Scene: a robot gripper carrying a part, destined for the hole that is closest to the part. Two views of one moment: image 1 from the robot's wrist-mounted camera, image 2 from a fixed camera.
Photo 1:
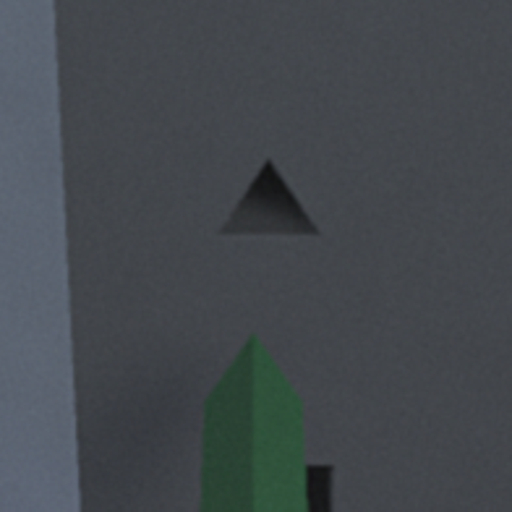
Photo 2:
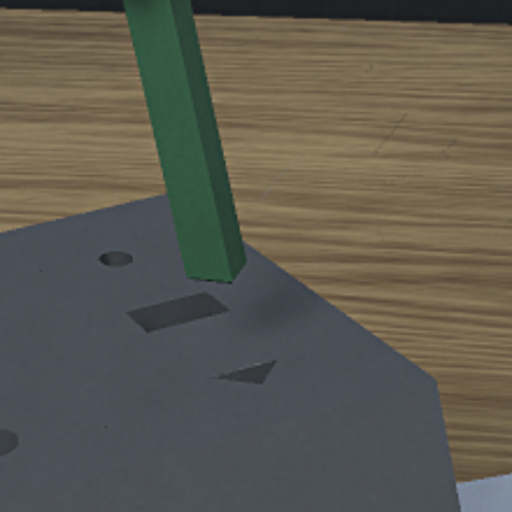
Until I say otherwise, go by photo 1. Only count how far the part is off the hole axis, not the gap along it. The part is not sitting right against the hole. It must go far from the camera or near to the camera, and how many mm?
Near to the camera, by 8 mm.

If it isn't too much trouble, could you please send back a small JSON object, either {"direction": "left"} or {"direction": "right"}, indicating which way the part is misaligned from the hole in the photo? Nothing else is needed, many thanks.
{"direction": "left"}

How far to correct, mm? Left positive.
-1 mm

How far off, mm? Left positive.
1 mm
